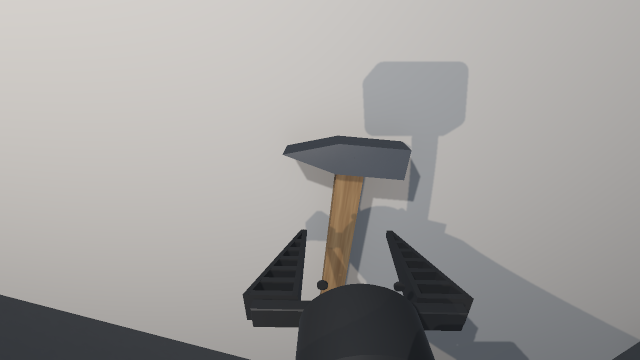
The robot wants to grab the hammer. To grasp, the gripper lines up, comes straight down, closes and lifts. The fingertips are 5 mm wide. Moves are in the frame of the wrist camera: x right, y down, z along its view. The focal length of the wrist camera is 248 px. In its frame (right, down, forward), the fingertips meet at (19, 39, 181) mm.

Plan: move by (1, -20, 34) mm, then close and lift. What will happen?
It's held firmly, and lifts cleanly.
